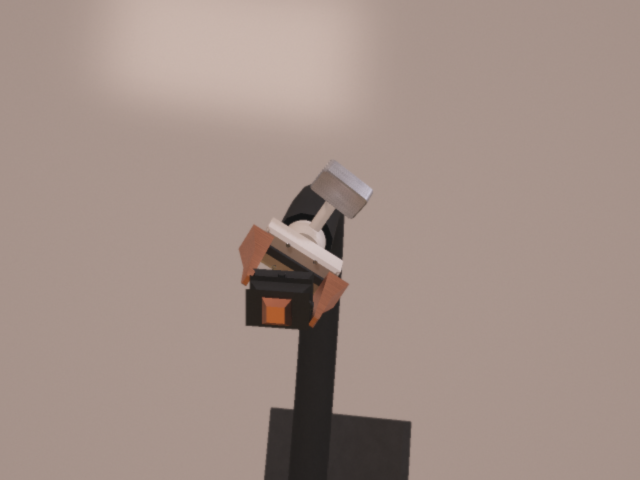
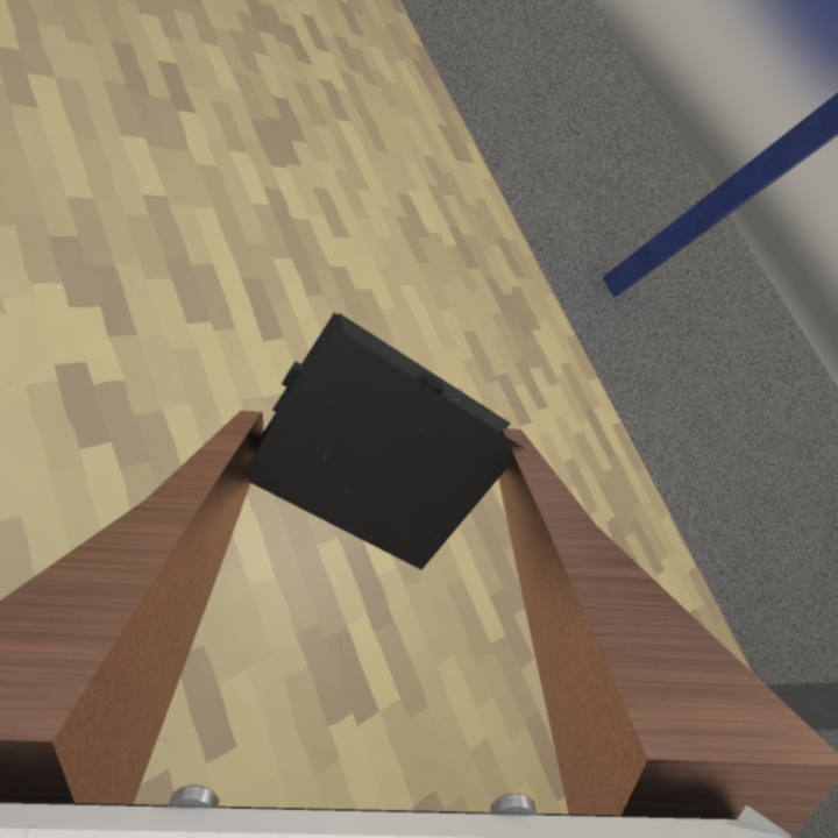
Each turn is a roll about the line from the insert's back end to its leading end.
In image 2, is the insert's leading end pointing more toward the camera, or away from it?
Away

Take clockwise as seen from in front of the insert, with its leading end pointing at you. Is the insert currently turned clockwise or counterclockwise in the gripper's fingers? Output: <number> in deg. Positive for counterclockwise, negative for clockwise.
29.8

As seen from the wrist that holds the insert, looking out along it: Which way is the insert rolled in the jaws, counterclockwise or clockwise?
Clockwise

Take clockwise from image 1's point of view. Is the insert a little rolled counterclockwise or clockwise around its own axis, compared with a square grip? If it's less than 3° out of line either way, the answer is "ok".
Counterclockwise
